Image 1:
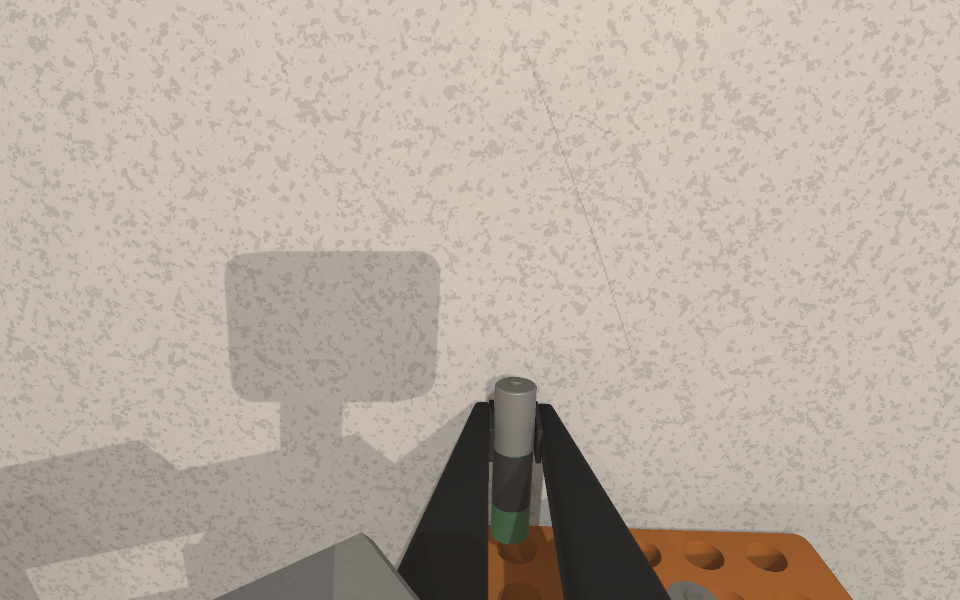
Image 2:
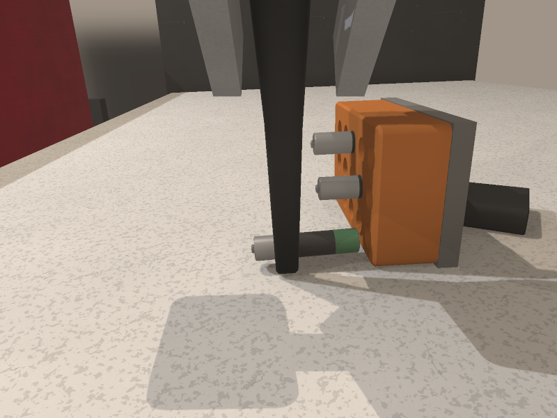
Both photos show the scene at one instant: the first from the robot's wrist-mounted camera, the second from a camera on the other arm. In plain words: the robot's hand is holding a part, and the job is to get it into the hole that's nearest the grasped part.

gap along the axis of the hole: 5.0 mm
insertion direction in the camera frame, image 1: [-0.02, 0.95, 0.31]
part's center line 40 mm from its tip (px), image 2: (264, 247)
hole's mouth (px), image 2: (367, 235)
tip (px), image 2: (357, 239)
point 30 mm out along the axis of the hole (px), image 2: (298, 239)

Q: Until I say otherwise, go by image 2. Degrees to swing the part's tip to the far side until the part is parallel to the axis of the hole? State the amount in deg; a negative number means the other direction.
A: 0.8
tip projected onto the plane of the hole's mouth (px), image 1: (508, 547)
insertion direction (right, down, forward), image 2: [1.00, -0.05, 0.03]
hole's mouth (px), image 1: (516, 549)

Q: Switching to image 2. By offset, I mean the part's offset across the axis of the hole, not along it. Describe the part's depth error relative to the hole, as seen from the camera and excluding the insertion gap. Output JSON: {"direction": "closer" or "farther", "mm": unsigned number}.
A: {"direction": "closer", "mm": 1.7}

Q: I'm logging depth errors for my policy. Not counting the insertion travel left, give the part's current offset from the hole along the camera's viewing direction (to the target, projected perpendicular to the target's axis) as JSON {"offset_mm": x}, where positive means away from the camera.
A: {"offset_mm": -1.7}
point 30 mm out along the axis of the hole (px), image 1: (521, 454)
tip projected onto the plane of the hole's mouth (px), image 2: (369, 239)
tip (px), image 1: (509, 532)

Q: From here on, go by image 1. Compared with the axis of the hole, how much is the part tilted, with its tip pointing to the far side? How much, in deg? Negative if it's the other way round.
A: -1.9
